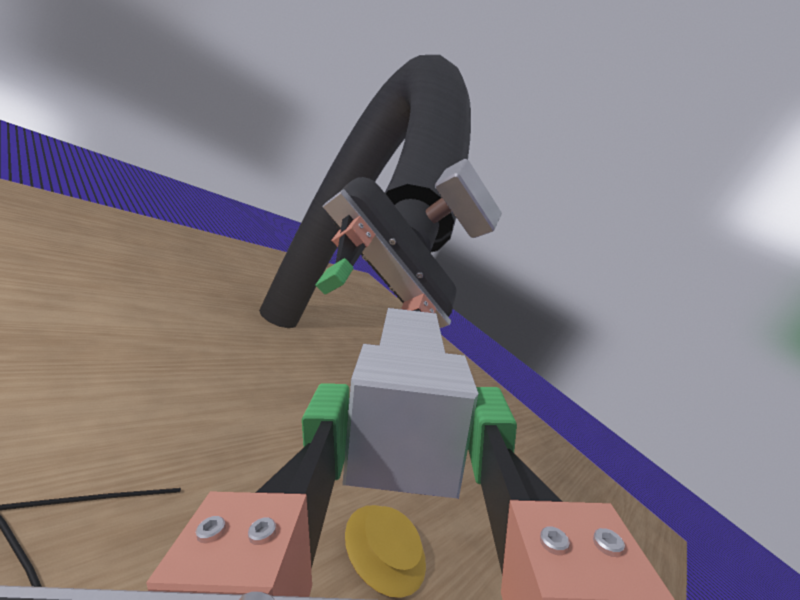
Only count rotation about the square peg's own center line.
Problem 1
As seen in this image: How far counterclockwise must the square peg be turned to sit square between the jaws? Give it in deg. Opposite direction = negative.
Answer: 6

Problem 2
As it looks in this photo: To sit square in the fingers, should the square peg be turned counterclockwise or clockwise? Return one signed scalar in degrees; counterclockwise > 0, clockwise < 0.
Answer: 6

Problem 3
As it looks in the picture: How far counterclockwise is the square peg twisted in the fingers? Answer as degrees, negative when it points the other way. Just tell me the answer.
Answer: -6

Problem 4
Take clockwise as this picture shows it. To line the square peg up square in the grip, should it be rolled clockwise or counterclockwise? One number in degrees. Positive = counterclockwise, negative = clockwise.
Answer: 6
